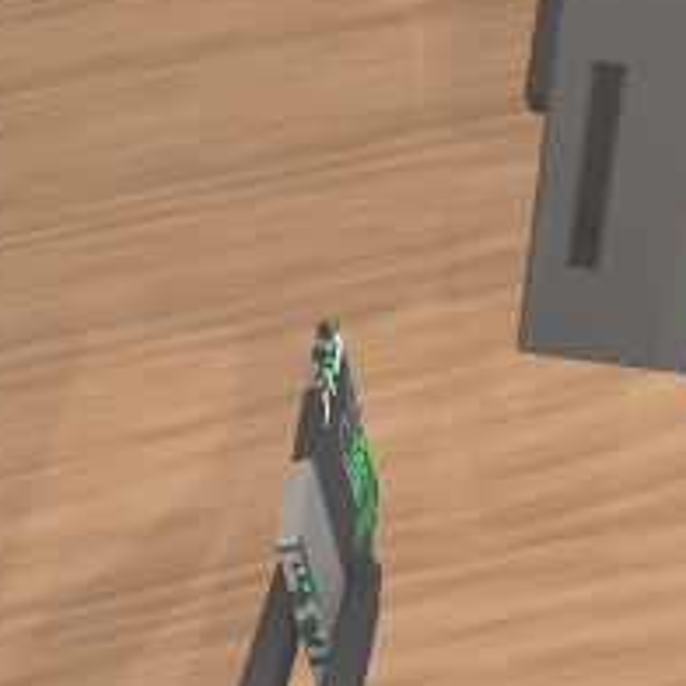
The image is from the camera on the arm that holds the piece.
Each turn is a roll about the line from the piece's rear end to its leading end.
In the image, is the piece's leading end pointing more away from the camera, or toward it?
away

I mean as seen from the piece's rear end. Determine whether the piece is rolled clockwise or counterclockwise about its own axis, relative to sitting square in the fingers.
counterclockwise
